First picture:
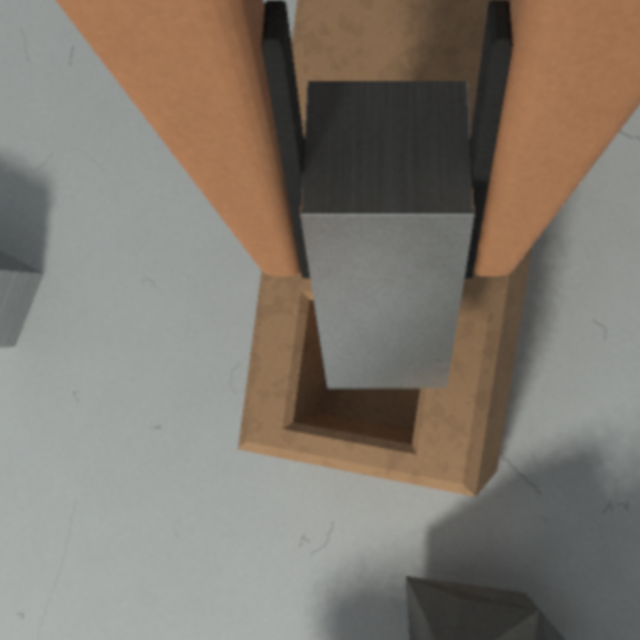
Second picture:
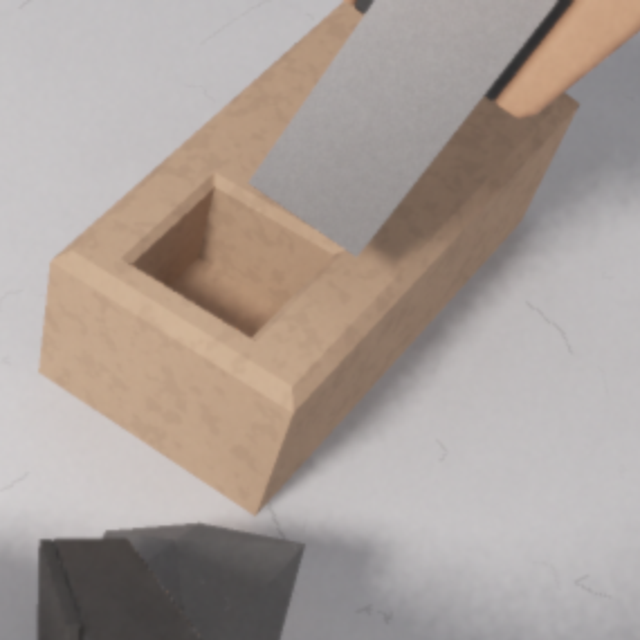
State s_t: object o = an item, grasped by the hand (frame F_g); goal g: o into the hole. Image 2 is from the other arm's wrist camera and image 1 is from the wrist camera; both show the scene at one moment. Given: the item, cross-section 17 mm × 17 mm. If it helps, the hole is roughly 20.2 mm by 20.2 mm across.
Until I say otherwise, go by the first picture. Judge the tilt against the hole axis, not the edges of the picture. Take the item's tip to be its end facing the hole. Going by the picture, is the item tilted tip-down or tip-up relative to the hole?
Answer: tip-down
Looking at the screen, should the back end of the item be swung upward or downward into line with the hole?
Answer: downward
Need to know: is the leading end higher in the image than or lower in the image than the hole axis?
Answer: higher
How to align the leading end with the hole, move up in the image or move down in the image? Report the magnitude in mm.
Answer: down, 5.0 mm
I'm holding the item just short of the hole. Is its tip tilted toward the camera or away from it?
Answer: Away from the camera.
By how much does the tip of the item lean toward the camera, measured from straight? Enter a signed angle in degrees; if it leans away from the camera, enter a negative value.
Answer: -18°
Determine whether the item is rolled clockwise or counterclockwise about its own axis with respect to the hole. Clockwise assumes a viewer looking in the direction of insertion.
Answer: counterclockwise
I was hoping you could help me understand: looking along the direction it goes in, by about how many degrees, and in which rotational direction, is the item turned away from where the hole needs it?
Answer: 12° counterclockwise
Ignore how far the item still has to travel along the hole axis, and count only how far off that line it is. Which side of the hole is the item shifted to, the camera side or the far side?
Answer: The camera side, 7.7 mm.
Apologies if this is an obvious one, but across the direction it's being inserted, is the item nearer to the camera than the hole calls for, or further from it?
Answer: nearer
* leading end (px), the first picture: (387, 334)
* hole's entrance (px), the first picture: (358, 371)
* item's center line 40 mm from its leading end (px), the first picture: (387, 167)
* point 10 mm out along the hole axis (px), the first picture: (338, 375)
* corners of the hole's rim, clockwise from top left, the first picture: (306, 299), (429, 317), (410, 445), (290, 423)
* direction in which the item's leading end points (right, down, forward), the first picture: [0.00, 0.42, 0.91]
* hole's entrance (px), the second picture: (234, 253)
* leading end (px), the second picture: (312, 203)
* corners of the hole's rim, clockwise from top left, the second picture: (132, 258), (216, 180), (335, 248), (253, 332)
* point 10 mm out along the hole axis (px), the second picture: (248, 200)
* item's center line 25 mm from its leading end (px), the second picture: (434, 38)
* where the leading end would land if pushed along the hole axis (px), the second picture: (298, 247)
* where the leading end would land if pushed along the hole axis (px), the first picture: (401, 334)
